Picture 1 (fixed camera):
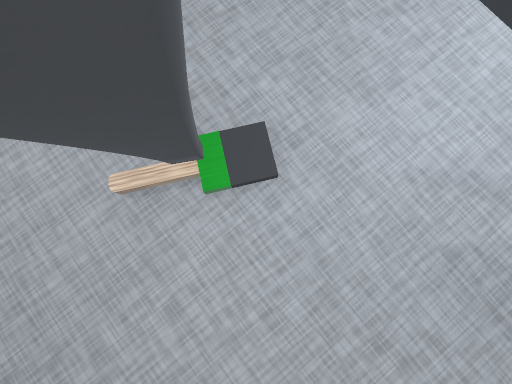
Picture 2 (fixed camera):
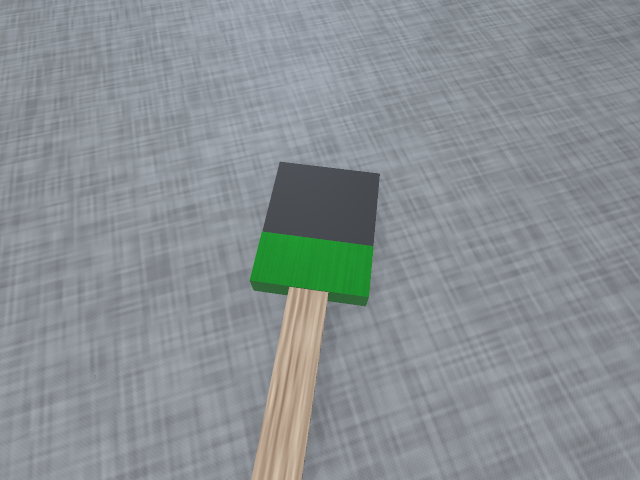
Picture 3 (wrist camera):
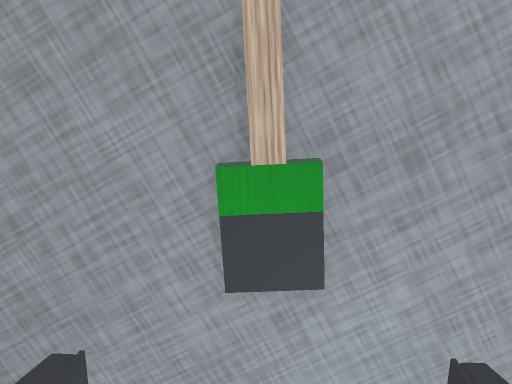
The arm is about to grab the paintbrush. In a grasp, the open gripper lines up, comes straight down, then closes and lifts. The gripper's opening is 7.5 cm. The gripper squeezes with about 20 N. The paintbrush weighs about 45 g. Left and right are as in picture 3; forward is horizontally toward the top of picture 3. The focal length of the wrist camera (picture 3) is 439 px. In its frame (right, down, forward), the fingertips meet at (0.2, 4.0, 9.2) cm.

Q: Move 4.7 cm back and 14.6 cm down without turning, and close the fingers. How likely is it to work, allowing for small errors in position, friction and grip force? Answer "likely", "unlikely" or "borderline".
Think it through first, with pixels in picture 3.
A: Open fingertips: (200, 278) and (334, 280)
Their height above the table: 0.7 cm
Way in: clear.
The fingers overlap it by 0.5 cm from their tips.
Width at the pads: 5.4 cm
Once gripped, the pads press on it head-on.
Weight: about 45 g
Center of mass: (269, 179), 5.8 cm horizontally from the middle of where it's gripped
The pads can hold that.
Answer: likely
